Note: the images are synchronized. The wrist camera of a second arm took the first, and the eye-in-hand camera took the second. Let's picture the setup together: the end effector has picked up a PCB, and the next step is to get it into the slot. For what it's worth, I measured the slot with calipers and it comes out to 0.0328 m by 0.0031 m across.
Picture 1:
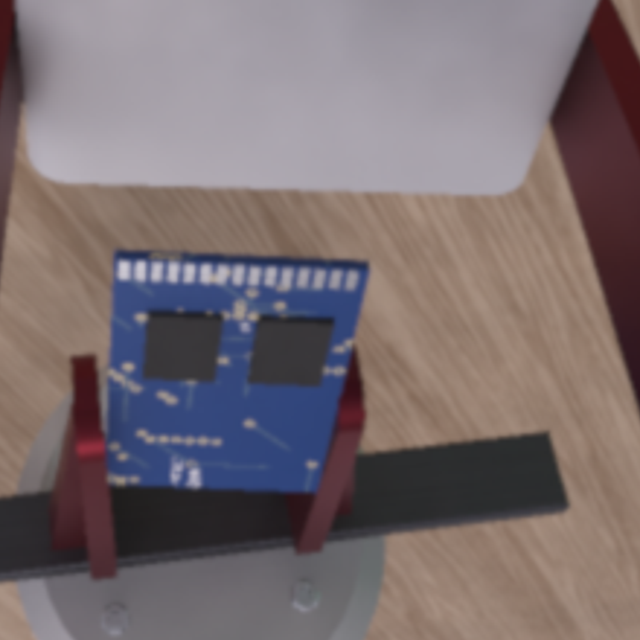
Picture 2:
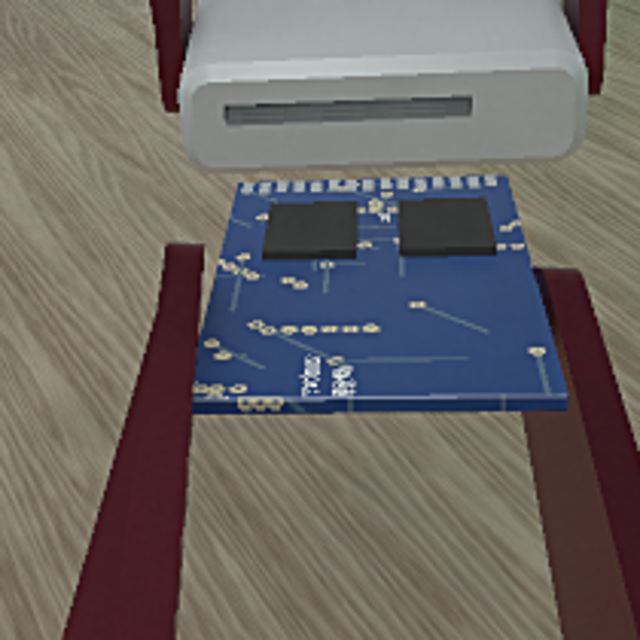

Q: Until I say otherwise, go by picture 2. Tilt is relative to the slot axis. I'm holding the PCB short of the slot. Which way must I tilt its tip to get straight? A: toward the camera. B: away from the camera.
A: A
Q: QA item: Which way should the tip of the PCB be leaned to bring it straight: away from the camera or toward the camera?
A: The tip should be leaned 8° toward the camera.
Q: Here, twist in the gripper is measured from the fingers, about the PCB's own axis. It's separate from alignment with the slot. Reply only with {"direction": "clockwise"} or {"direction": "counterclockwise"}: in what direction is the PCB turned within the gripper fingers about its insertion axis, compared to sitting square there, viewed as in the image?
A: {"direction": "counterclockwise"}
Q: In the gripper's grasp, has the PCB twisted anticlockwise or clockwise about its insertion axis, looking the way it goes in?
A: Anticlockwise
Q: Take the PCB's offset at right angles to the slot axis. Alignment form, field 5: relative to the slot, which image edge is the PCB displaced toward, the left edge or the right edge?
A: Right edge
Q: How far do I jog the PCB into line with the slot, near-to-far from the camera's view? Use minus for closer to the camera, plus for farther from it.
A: +1 mm
